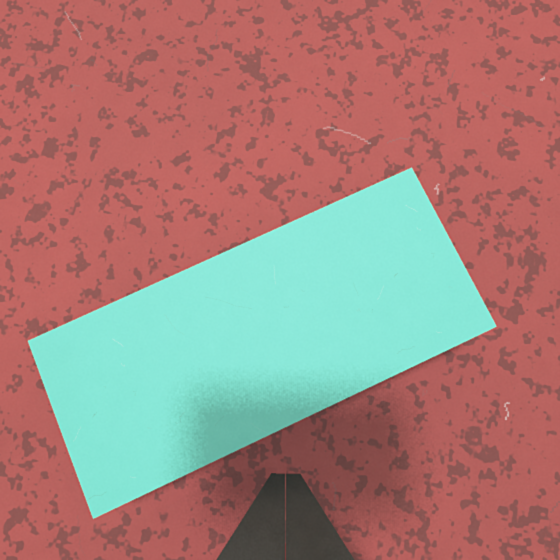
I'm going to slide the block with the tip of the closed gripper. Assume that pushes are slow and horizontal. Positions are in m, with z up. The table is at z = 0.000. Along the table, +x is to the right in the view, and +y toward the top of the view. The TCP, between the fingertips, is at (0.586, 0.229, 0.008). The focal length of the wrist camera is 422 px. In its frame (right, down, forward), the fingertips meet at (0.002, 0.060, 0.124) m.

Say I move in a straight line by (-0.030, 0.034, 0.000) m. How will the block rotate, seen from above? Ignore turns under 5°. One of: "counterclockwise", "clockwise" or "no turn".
clockwise
